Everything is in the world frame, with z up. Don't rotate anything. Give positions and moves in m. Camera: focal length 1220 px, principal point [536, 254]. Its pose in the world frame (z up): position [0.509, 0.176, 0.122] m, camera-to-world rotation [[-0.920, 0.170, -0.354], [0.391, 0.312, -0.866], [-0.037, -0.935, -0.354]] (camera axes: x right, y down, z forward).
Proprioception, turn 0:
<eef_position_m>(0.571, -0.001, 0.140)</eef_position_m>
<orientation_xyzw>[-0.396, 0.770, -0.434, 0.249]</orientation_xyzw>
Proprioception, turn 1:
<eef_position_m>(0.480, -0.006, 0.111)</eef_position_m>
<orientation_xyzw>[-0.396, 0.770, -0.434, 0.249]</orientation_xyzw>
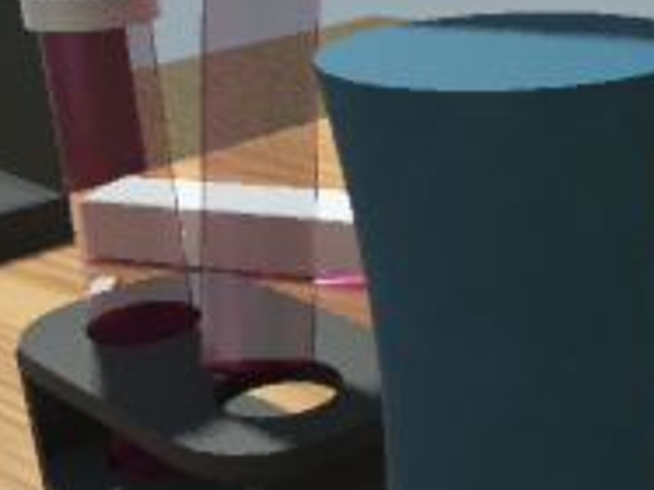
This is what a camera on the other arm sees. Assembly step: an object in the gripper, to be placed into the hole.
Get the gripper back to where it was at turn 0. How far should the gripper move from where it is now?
(0.091, 0.005, 0.029)
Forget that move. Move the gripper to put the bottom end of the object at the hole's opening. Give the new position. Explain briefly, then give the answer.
Now at (0.480, -0.006, 0.111)
Move by (-0.002, 0.002, -0.003)
x: 0.480 - 0.002 = 0.478
y: -0.006 + 0.002 = -0.004
z: 0.111 - 0.003 = 0.108
Final answer: (0.478, -0.004, 0.108)
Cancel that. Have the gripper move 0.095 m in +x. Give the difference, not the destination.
(0.095, 0.000, 0.000)
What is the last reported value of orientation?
[-0.396, 0.770, -0.434, 0.249]
